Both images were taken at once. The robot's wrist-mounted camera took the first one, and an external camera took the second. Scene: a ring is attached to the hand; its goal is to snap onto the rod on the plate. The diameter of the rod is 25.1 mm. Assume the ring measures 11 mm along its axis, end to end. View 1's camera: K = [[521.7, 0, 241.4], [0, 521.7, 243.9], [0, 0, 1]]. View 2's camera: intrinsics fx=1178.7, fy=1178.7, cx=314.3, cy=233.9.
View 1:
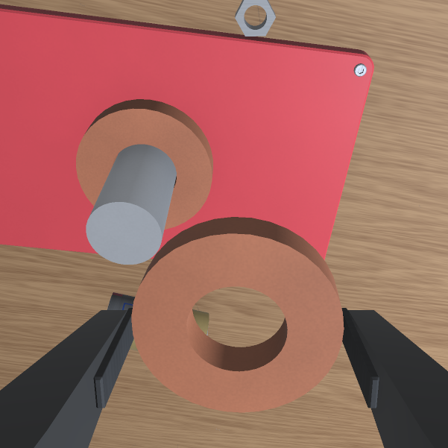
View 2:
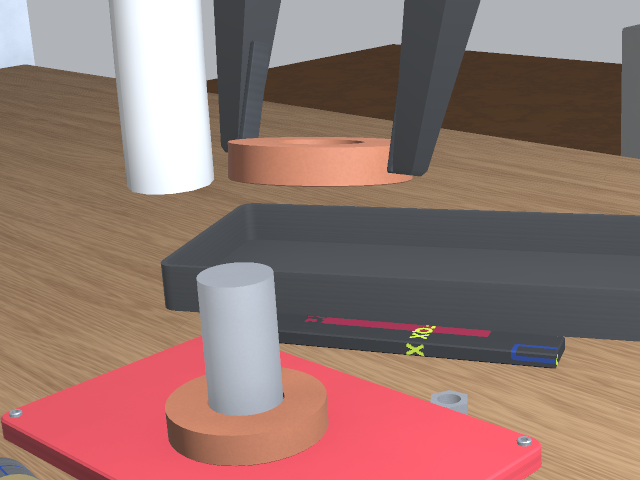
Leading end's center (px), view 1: (238, 308)
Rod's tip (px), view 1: (124, 234)
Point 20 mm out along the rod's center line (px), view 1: (111, 271)
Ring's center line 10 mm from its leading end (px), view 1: (236, 328)
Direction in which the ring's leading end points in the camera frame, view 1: [0.05, -0.42, 0.91]
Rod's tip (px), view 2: (234, 274)
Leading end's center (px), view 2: (320, 178)
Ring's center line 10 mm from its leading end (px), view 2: (320, 144)
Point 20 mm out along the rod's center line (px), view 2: (229, 215)
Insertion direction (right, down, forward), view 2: [0.06, 0.95, 0.29]
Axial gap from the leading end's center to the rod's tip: 37 mm
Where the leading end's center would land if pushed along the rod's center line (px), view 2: (327, 294)
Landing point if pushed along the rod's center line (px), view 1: (239, 235)
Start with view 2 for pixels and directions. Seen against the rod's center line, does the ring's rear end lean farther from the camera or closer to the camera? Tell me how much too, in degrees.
Farther, 9 degrees
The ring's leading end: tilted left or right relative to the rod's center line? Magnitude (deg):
Left, 4 degrees
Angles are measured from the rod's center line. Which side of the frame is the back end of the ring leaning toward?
Right
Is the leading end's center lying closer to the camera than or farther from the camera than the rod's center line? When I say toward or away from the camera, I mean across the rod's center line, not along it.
Closer
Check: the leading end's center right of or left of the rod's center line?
Right
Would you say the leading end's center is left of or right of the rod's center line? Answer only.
Right
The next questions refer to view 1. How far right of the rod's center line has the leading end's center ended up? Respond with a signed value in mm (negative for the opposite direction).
38
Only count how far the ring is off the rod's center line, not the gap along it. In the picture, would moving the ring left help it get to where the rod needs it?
Yes
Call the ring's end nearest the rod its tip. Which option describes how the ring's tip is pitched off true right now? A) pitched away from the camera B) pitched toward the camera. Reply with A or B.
A
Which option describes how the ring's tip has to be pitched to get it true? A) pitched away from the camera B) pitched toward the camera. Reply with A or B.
B
